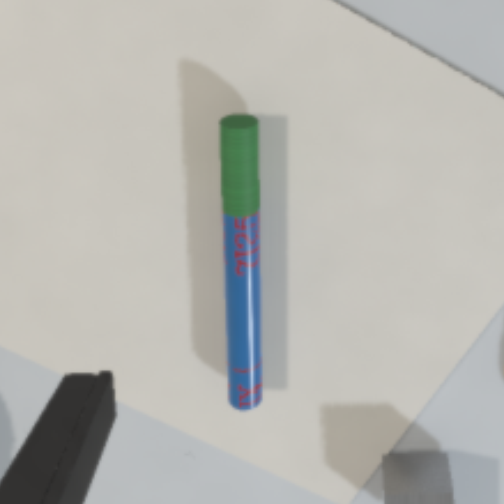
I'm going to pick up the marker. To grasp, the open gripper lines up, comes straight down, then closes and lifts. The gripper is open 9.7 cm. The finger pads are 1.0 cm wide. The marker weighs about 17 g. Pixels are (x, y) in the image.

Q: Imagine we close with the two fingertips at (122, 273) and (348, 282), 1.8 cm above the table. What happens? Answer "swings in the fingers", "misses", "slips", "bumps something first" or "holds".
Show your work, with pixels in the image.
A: Way in: clear.
Between the pads: nothing. They close 0.2 cm short of it.
Answer: misses
